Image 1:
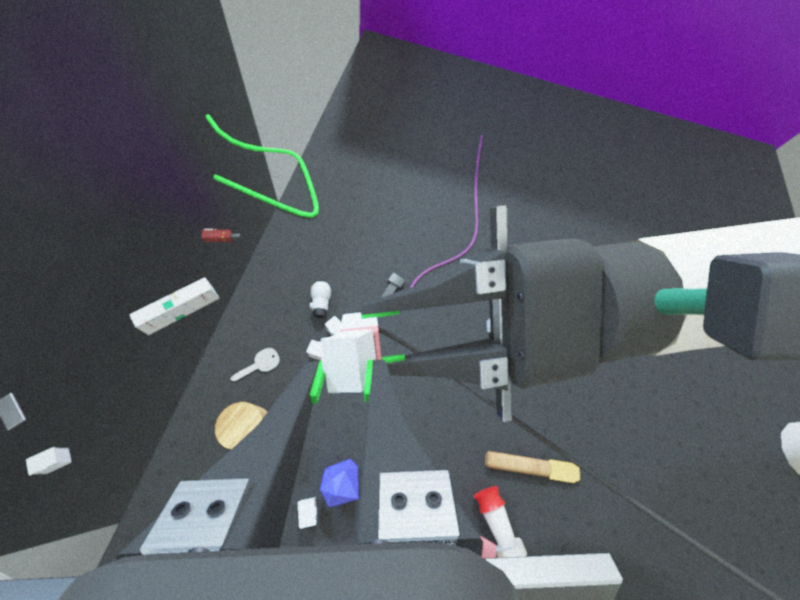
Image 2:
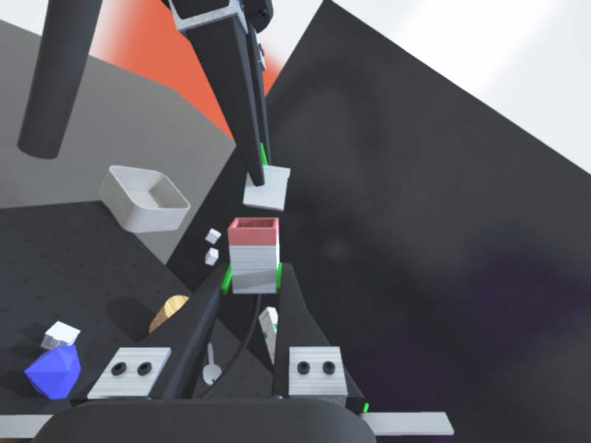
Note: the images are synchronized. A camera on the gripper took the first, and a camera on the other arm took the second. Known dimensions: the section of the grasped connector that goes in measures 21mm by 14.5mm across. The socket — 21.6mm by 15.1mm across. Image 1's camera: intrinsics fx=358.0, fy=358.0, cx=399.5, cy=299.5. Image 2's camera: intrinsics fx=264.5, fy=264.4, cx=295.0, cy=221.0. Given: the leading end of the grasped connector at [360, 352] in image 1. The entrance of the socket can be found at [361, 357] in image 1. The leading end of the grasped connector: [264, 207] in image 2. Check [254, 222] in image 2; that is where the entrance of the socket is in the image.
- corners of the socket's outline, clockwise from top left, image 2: [237, 218], [274, 218], [272, 227], [232, 227]
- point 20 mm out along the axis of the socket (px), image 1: [361, 373]
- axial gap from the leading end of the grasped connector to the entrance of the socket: 8.8 mm
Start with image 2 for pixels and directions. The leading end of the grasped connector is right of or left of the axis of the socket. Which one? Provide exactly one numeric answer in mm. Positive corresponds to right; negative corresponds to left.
5.6
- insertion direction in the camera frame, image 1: [-0.10, -0.21, 0.97]
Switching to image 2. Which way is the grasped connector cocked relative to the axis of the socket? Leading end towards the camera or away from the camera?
towards
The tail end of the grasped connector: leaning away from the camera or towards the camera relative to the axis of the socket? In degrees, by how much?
away, 19°
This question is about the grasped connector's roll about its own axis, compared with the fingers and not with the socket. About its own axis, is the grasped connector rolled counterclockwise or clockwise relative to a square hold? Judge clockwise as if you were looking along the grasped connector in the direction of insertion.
counterclockwise
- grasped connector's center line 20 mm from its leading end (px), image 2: [268, 171]
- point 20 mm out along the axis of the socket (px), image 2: [252, 187]
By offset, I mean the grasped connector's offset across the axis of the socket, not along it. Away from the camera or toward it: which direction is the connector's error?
Toward the camera.
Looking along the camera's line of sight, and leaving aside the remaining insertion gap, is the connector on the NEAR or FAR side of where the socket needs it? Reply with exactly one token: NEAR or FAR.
NEAR
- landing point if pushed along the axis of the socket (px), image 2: [264, 222]
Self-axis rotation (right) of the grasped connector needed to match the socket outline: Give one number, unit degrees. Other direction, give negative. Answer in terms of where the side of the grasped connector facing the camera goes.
-2
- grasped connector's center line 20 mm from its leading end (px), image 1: [342, 364]
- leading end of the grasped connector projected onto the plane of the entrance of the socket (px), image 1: [360, 346]
